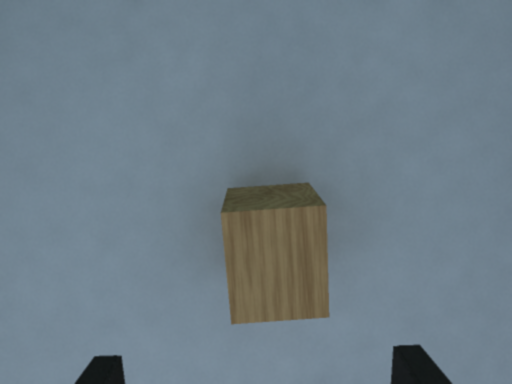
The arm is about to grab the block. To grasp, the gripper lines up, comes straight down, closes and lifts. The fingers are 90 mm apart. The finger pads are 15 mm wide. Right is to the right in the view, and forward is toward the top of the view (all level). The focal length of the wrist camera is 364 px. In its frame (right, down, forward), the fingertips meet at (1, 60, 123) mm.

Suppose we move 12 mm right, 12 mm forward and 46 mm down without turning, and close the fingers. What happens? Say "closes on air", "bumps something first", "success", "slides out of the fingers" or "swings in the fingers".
closes on air

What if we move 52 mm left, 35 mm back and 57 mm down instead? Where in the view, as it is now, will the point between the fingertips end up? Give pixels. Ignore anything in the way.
(153, 351)

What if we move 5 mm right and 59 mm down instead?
(266, 285)

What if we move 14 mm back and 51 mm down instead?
(256, 319)

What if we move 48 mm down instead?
(256, 298)
